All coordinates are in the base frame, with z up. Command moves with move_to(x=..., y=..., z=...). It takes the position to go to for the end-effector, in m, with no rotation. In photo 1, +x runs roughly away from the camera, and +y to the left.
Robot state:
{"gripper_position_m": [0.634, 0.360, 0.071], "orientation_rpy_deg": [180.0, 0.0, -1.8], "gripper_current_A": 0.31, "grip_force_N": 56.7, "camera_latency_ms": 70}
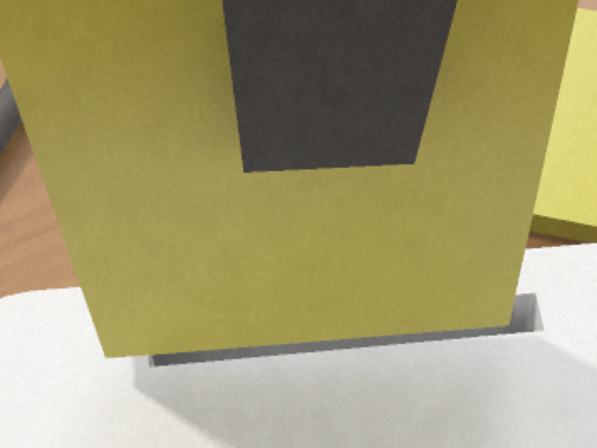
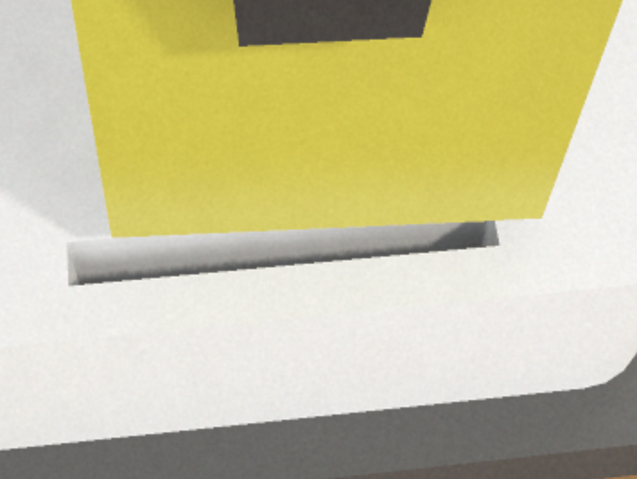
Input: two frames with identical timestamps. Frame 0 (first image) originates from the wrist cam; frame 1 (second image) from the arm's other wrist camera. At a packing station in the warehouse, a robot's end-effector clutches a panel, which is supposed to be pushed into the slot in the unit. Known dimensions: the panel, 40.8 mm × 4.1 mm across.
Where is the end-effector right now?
[0.634, 0.360, 0.071]
